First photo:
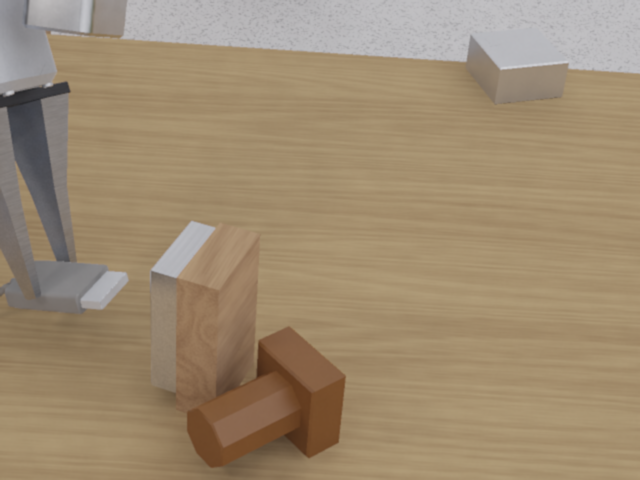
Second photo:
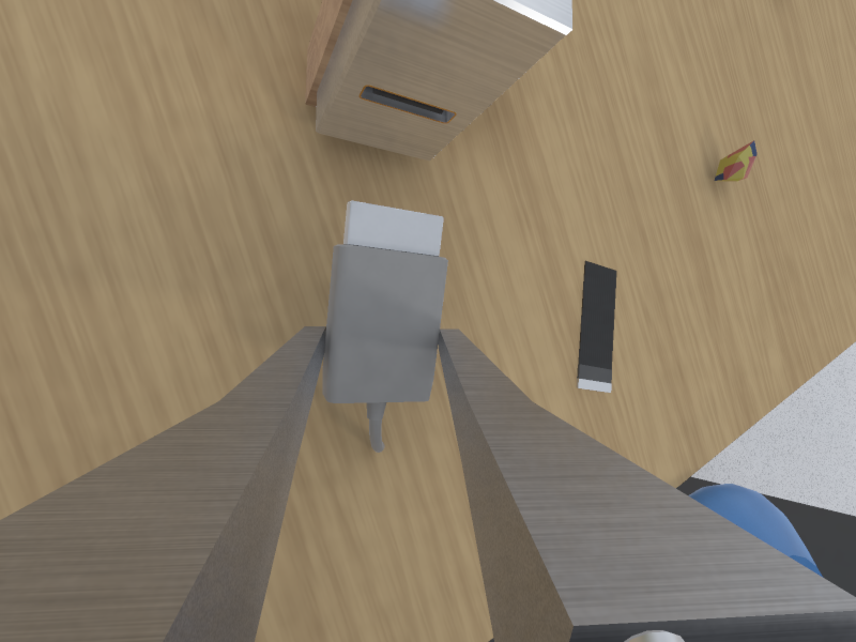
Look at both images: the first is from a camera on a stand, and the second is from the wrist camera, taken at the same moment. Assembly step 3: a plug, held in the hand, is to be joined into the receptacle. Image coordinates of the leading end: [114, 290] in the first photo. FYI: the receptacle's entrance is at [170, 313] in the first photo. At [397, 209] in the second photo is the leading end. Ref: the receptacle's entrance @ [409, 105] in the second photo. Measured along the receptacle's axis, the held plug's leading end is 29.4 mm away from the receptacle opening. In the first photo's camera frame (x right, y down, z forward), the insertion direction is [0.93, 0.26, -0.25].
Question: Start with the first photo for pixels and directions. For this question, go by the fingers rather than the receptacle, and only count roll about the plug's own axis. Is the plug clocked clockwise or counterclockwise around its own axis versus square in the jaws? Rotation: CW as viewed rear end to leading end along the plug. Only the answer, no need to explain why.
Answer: Clockwise
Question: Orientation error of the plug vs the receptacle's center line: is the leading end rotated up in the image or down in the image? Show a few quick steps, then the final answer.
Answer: Leading end at [114, 290]
30 mm back along its center line: [58, 286]
If it were straight, that would be at [56, 273]
The difference has a component of 12.0 px down in the image
At about 2.19 px/mm, that's 12.0 / 2.19 = 5.5 mm
Its rear end leans asin(5.5 / 30) = 11° that way, so its leading end points up in the image
Answer: Up
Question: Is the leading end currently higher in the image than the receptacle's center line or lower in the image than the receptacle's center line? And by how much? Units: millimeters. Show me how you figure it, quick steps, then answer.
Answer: Leading end at [114, 290], receptacle at [170, 313]
Gap along the axis ≈ 29.4 mm
Pushed straight in, it lands at [173, 308]
Its miss has a component of 5.3 px up in the image
Scale that way ≈ 2.25 px/mm
Offset = 5.3 / 2.25 = 2.4 mm
Answer: 2.4 mm higher
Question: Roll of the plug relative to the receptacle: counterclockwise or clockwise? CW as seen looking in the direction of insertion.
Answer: Counterclockwise
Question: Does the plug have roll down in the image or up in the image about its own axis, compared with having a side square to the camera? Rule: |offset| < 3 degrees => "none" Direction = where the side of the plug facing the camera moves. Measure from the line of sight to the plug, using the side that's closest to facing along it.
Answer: Down
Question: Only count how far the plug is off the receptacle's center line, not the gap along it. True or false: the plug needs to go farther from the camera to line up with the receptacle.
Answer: False
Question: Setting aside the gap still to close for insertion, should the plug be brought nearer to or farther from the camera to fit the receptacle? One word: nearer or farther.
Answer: nearer
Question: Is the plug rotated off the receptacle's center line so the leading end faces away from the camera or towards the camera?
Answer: Towards
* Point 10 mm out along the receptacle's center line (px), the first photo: [150, 307]
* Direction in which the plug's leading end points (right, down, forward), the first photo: [0.92, 0.05, -0.39]
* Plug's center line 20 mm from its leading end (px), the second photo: [388, 287]
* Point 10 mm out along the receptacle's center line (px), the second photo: [408, 141]
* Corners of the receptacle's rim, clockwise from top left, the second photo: [366, 85], [455, 113], [446, 123], [359, 97]
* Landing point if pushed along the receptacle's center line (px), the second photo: [399, 101]
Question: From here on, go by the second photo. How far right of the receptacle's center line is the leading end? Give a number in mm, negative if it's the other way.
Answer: -2.7
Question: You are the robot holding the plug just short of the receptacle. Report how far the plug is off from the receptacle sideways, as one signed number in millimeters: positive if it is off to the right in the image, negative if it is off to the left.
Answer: -2.7 mm
